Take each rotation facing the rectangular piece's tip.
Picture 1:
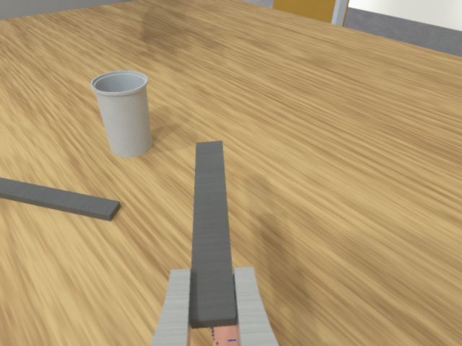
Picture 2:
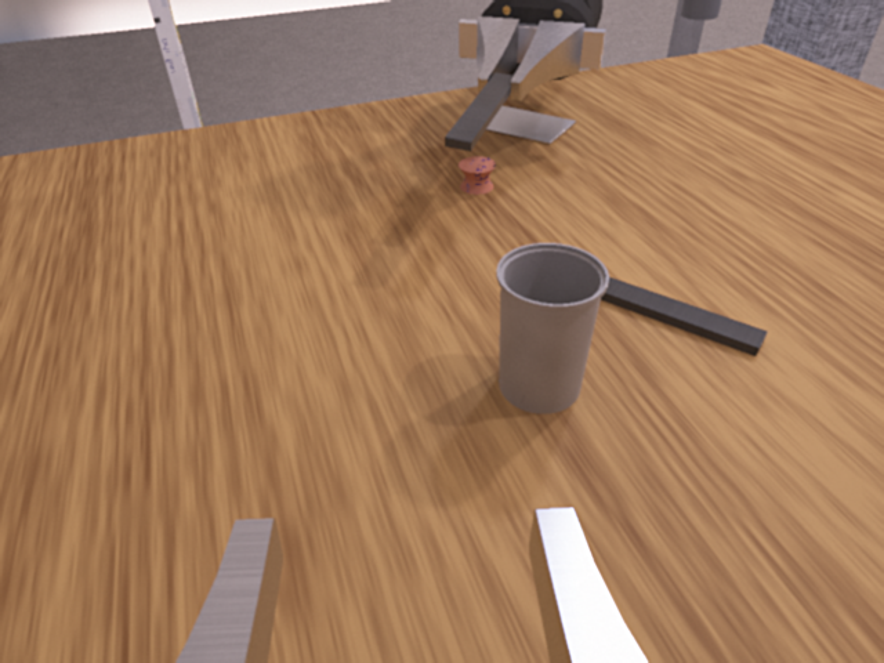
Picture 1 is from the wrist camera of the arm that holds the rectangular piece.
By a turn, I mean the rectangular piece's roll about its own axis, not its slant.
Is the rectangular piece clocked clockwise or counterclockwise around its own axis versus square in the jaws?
Clockwise
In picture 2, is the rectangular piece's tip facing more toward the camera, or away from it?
Toward
